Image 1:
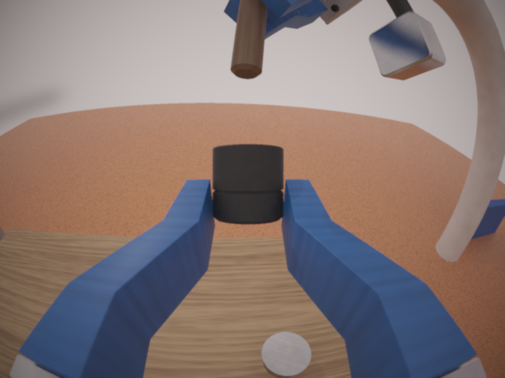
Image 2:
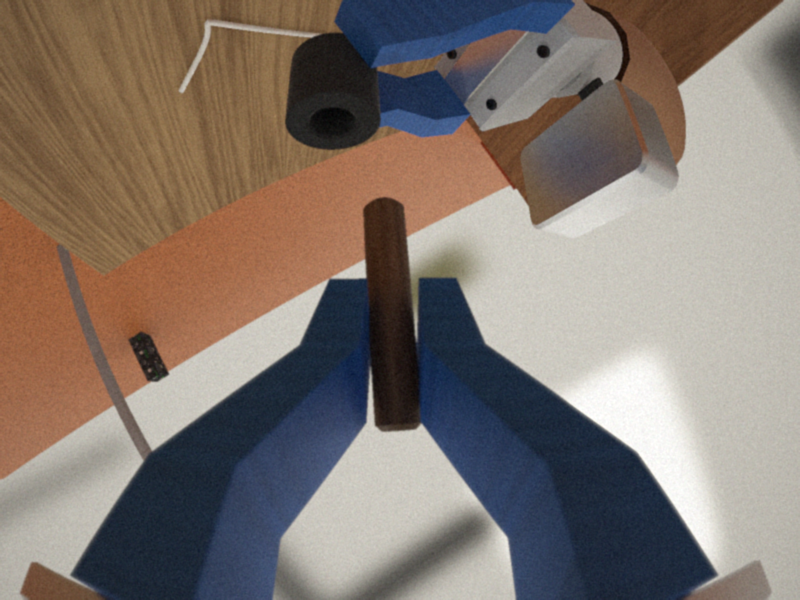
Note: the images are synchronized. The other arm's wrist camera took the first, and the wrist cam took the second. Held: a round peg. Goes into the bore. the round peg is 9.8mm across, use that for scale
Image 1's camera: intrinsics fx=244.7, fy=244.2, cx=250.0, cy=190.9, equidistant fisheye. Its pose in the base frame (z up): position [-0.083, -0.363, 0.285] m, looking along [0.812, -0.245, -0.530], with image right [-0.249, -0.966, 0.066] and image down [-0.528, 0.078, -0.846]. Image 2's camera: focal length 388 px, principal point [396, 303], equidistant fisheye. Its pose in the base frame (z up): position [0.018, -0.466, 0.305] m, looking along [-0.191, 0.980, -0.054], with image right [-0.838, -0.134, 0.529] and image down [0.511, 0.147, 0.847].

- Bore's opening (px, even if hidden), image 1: [248, 148]
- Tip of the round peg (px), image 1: [245, 74]
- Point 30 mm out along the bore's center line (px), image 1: [248, 67]
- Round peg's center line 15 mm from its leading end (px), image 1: [249, 35]
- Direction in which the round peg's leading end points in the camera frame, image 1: [-0.08, 1.00, 0.03]
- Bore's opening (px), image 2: [332, 124]
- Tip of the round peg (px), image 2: [383, 205]
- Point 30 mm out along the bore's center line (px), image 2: [333, 232]
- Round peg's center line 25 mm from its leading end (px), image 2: [390, 306]
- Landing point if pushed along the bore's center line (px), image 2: [378, 132]
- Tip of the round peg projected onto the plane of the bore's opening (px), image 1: [245, 143]

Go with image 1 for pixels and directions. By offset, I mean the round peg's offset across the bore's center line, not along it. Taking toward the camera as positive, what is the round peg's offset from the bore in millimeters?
12 mm

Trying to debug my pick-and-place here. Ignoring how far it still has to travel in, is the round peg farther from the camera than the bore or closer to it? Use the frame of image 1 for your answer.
Closer

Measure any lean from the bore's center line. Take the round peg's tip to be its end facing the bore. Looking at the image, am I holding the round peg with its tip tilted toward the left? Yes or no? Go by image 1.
Yes

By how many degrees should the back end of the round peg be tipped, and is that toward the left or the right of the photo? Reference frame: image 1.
5°, toward the left.

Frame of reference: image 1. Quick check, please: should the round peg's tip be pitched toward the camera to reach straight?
No

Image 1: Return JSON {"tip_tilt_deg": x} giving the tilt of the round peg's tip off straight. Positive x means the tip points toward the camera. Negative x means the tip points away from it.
{"tip_tilt_deg": 2}

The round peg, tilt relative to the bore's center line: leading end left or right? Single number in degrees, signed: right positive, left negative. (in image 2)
0

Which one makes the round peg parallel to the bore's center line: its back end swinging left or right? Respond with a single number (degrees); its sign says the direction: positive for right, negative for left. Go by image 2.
0
